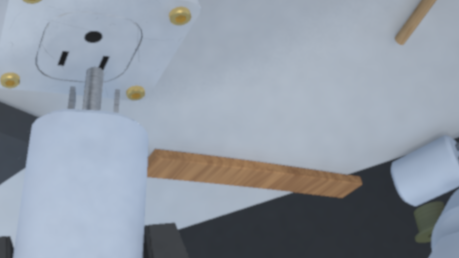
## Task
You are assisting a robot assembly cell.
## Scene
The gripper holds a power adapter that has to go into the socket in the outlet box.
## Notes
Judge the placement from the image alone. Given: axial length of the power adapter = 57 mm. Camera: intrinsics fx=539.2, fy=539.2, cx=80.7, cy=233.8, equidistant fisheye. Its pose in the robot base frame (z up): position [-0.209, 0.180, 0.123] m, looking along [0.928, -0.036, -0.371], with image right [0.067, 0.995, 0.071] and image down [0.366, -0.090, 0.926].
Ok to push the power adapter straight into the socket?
No. Swing the power adapter's tail end 10 deg to the right and 2 deg nearer to the camera, pivoting on its tip. Turn it 16 deg clockwise, as seen from its tail end. Shift the power adapter 1.1 mm to the left and 1.9 mm further from the camera. Then slide it straight in.

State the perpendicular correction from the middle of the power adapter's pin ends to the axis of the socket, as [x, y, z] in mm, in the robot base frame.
[1.9, -1.0, 0.0]

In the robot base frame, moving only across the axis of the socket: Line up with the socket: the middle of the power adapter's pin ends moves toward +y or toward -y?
-y

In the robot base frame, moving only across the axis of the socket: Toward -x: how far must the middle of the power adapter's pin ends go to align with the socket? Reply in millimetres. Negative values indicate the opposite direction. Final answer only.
-1.9

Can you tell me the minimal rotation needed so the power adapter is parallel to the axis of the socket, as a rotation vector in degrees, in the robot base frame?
[-9, -3, 0]
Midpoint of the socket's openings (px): [88, 49]
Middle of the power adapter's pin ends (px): [95, 83]
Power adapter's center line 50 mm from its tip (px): [78, 254]
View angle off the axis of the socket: 49 deg
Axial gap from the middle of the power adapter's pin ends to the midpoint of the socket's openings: 14.3 mm
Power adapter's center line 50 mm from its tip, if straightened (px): [112, 251]
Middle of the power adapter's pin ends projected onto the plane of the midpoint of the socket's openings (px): [91, 45]
